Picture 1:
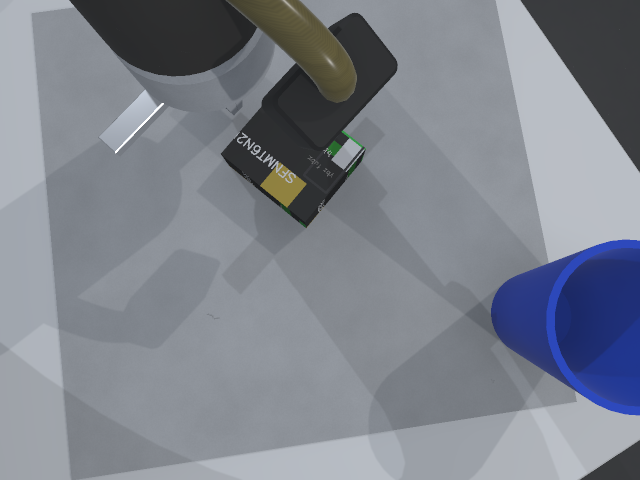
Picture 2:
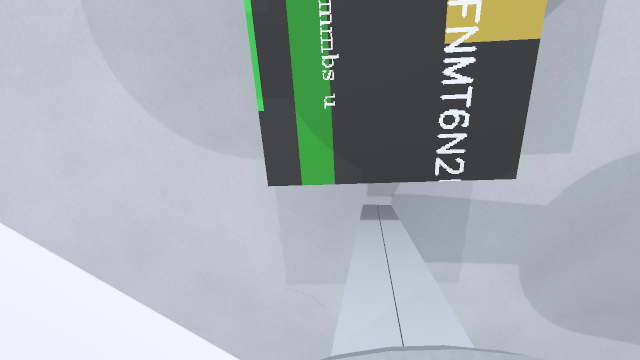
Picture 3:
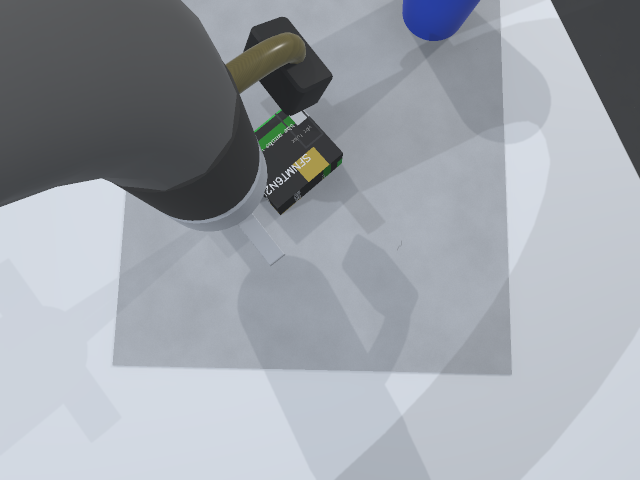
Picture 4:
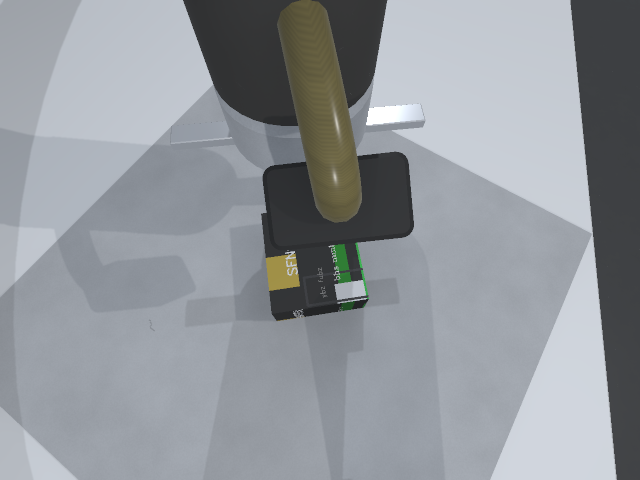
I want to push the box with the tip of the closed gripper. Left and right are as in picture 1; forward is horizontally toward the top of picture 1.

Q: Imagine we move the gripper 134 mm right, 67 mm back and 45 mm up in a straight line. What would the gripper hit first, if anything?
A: The box
